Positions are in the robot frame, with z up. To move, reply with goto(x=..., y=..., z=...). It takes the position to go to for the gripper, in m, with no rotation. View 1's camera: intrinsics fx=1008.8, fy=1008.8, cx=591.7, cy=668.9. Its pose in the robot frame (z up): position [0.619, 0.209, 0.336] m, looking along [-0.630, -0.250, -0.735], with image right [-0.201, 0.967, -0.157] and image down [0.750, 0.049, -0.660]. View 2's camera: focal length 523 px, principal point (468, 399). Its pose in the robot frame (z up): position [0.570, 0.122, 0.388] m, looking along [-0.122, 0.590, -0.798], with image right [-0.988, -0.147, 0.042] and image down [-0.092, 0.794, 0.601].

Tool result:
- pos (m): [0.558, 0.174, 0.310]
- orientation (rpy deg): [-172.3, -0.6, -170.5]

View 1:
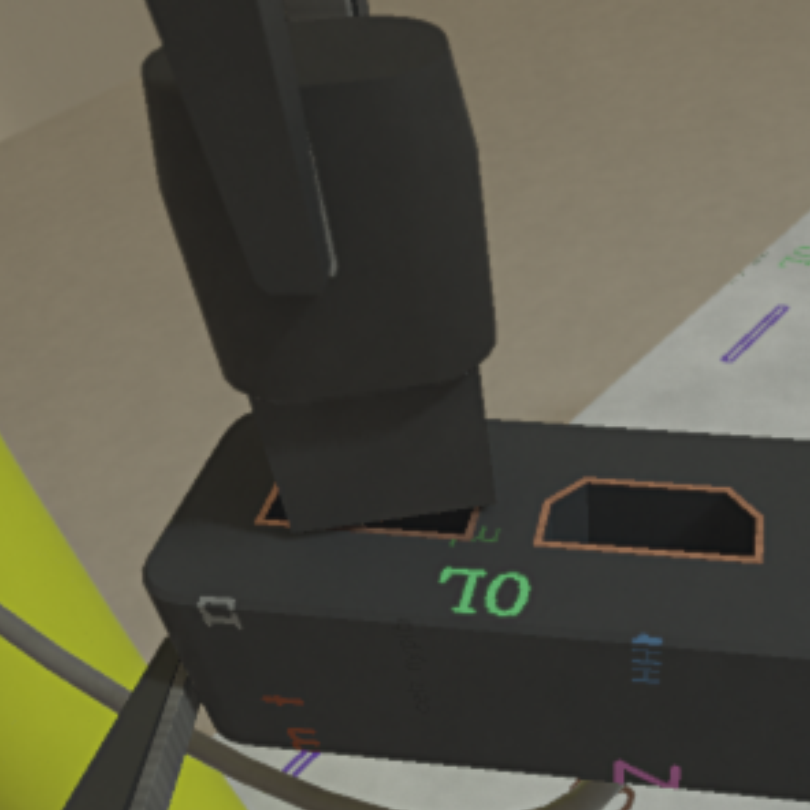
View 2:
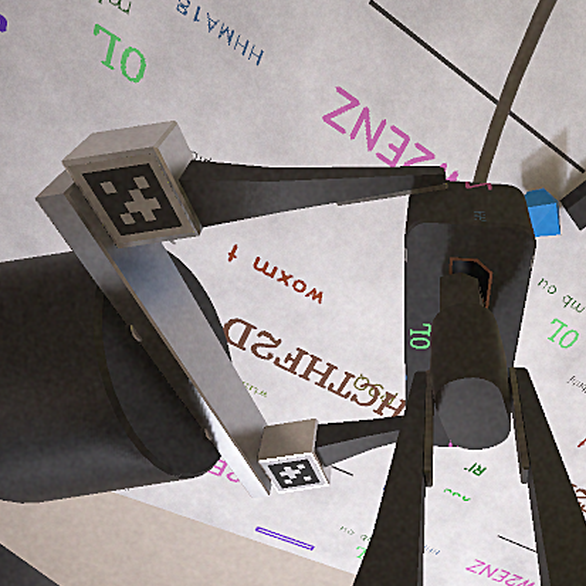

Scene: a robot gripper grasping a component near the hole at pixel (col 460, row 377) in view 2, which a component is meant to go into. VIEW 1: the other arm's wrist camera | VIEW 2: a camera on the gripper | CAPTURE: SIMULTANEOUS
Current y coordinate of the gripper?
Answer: 0.174 m
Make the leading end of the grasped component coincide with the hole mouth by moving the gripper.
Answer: goto(x=0.556, y=0.195, z=0.306)
